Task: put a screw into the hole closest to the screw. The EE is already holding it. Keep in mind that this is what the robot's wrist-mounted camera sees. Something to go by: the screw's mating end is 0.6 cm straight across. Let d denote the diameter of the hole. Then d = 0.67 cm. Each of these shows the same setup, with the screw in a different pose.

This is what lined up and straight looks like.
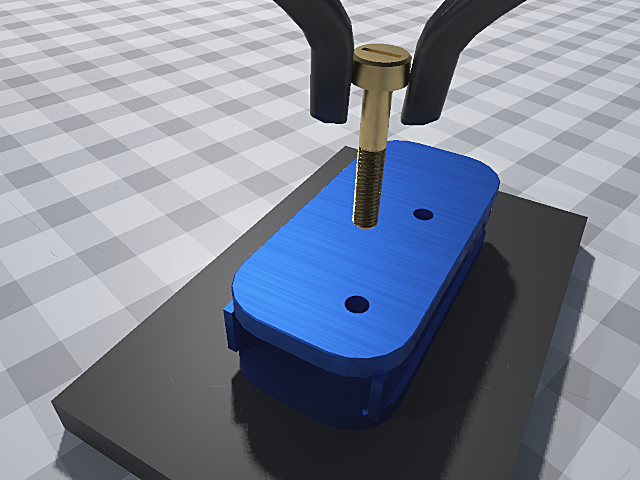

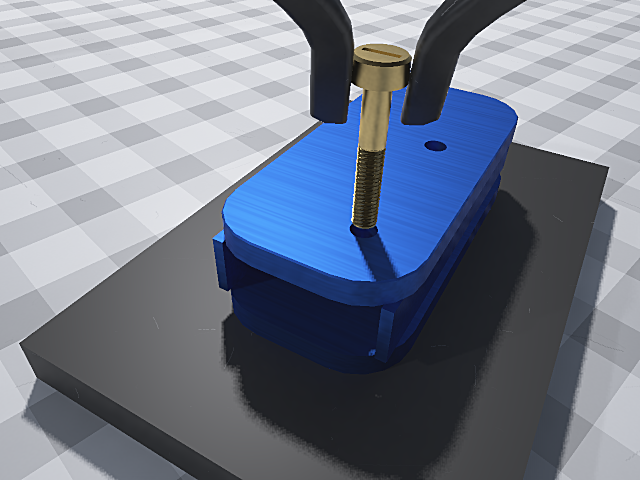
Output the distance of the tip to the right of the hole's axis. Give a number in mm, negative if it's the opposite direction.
-0.1
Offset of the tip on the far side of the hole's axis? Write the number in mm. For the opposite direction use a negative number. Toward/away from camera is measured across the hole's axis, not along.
+0.2
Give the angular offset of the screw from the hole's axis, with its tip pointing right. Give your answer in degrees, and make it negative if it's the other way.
0

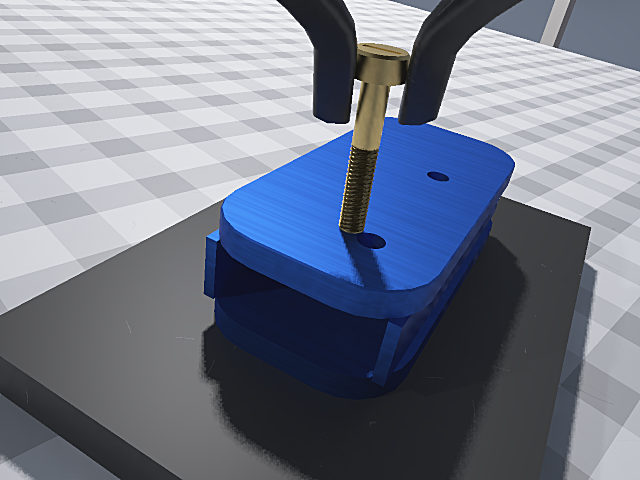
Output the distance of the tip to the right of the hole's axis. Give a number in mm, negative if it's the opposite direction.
-5.0
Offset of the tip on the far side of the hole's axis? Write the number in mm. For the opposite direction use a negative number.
+3.2
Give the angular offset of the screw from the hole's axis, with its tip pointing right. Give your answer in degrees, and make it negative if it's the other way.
+2

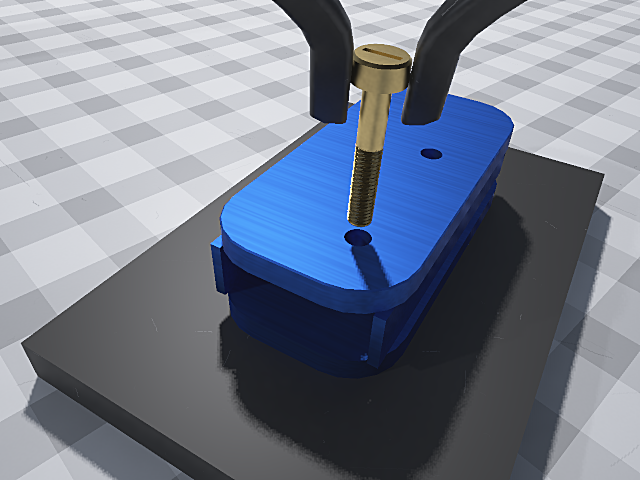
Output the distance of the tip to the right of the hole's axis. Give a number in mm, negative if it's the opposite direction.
-0.1
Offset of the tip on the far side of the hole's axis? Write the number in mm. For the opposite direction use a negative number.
+0.2
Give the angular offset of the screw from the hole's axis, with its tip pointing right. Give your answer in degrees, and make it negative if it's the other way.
-2

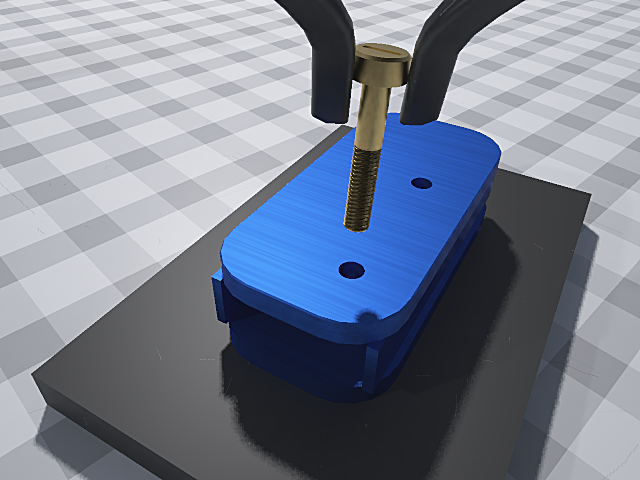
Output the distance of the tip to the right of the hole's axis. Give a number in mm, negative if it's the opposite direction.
+0.2
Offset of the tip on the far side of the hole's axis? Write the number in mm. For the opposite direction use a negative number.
-2.6
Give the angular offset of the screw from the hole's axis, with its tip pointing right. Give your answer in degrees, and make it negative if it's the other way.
-3

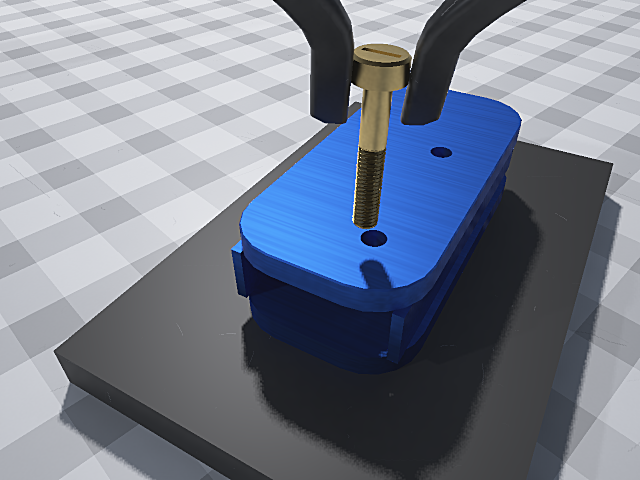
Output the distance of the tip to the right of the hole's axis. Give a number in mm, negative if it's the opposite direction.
-2.4
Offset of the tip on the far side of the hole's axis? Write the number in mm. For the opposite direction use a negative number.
-3.9
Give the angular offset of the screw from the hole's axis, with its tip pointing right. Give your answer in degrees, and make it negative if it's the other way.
-2

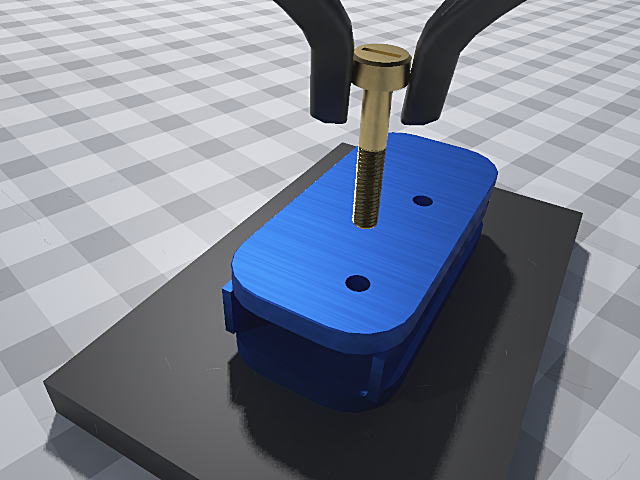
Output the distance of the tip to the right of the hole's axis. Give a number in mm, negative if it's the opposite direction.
0.0
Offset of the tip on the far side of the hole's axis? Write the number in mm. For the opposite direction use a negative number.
-3.4
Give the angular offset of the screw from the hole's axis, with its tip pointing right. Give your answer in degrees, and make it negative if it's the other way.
+1

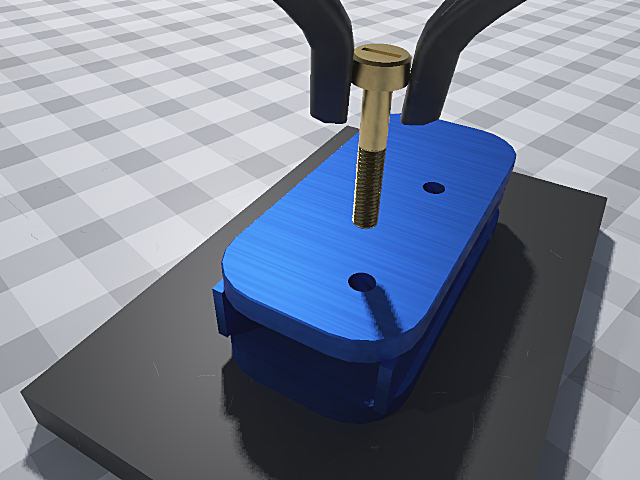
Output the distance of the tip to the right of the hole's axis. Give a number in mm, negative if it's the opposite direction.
-0.7
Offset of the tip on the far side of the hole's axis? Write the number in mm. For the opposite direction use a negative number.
+7.4
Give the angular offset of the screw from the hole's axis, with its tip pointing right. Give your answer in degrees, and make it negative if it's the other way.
0
